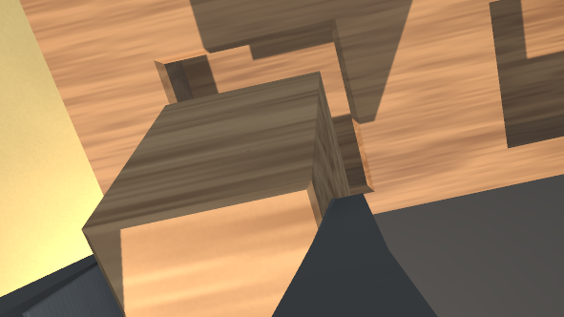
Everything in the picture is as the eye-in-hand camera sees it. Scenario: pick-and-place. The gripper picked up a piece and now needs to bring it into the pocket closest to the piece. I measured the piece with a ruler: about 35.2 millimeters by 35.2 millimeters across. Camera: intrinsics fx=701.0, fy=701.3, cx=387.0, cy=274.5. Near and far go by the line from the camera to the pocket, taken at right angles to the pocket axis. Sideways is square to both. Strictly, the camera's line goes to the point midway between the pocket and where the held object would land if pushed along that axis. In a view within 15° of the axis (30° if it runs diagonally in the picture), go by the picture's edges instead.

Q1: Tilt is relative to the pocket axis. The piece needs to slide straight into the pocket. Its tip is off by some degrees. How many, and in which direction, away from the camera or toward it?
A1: 2 degrees, toward the camera.
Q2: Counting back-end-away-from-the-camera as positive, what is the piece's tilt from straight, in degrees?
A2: 2 degrees
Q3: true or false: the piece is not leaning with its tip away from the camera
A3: true
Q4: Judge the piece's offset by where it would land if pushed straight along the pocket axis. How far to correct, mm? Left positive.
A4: 1.2 mm
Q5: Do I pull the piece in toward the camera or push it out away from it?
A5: Pull it in toward the camera, 2.3 mm.
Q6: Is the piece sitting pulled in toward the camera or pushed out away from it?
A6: Pushed out away from the camera, 2.3 mm.
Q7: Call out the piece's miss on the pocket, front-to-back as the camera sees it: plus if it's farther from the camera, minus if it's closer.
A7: +2.3 mm
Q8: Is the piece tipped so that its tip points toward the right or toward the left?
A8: Its tip points toward the left.
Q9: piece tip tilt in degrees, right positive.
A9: -2
